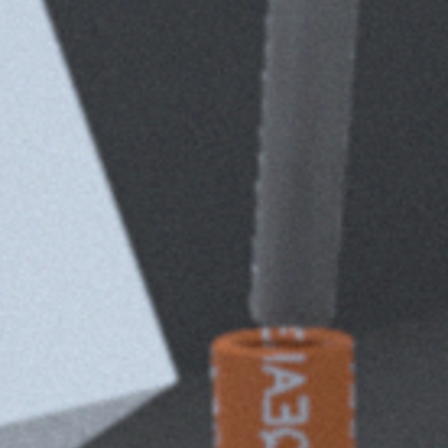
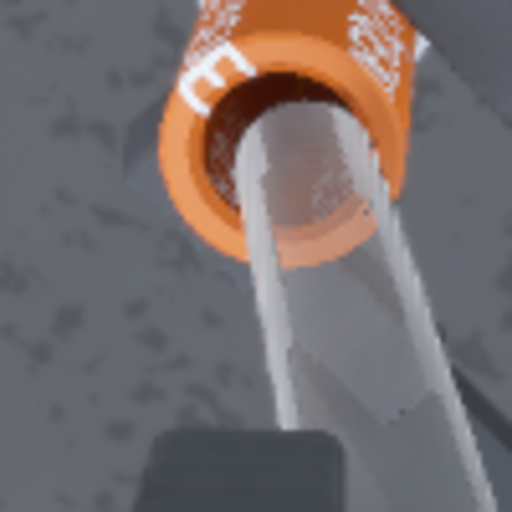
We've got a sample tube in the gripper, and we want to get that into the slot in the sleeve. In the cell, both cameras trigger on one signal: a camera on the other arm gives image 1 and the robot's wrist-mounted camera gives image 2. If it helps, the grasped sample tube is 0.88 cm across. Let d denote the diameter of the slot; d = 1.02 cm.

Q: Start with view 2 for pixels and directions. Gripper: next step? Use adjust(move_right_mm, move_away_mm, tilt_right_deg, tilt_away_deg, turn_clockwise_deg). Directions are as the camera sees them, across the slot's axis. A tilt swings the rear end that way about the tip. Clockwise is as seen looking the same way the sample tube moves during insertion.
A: adjust(-1.5, 0.3, -8, 1, 0)
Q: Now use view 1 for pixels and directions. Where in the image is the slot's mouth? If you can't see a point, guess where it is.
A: [282, 339]
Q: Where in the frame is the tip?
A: [291, 320]
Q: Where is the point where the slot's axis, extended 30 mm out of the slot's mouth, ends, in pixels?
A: [272, 56]
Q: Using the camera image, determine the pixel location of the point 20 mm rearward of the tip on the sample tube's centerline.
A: [304, 133]
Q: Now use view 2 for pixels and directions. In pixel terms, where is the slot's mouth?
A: [282, 154]
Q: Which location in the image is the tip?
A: [305, 166]
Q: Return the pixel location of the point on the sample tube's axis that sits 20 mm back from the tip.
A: [334, 275]
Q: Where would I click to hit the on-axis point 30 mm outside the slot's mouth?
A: [244, 319]
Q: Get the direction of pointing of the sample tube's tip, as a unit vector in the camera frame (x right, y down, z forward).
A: [-0.17, -0.41, 0.90]
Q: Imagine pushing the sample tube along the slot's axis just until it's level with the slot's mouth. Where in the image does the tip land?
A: [307, 155]
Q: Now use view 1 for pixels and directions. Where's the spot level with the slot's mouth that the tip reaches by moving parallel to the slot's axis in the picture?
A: [292, 341]
